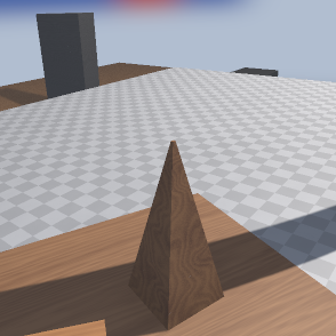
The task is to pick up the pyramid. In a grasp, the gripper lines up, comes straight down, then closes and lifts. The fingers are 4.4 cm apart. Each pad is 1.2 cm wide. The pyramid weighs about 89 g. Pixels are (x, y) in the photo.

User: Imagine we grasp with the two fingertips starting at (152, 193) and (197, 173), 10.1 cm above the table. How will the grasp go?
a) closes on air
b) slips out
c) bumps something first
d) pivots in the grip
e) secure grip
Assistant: e
